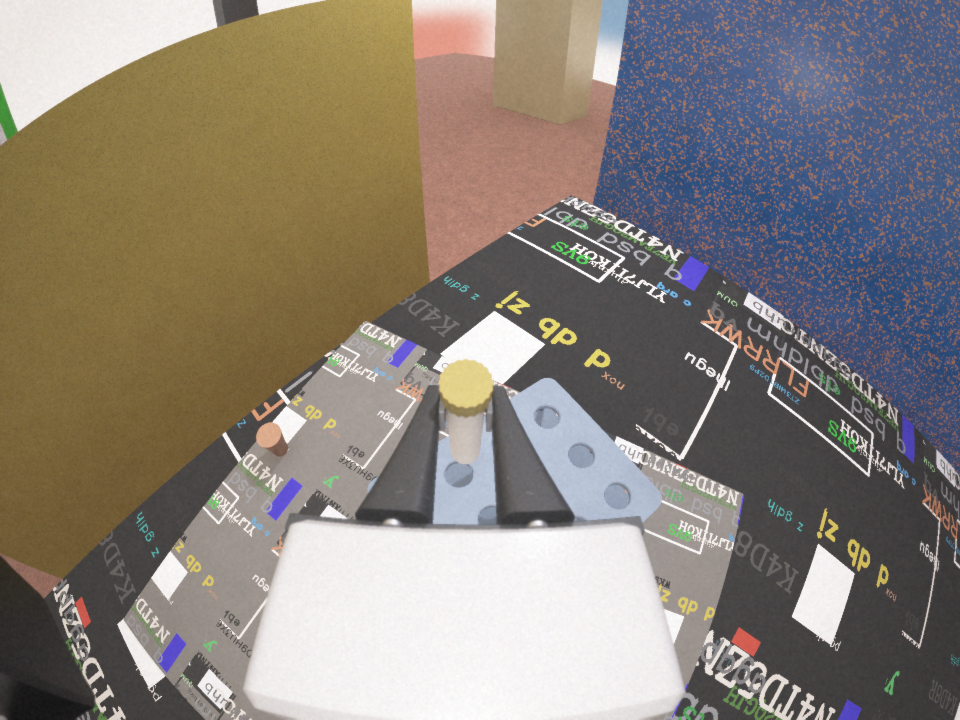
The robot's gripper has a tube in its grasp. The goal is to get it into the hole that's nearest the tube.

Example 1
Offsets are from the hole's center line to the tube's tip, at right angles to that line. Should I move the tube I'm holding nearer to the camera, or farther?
I should move it farther.
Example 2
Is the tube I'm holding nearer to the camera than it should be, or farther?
It's nearer than it should be.
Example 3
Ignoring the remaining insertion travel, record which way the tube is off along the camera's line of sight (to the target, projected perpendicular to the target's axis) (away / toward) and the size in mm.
Toward, 4.0 mm
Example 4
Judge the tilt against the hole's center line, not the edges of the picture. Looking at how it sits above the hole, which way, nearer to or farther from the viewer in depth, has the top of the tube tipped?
Toward the viewer
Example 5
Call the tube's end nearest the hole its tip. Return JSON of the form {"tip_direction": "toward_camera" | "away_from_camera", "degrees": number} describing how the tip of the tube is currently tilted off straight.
{"tip_direction": "away_from_camera", "degrees": 8}
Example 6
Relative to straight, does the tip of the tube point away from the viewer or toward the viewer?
away
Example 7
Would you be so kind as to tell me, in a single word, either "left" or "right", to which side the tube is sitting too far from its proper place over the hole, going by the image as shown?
right
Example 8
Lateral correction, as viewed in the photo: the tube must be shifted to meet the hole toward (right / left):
Left
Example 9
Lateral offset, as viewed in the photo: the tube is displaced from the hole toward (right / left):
Right
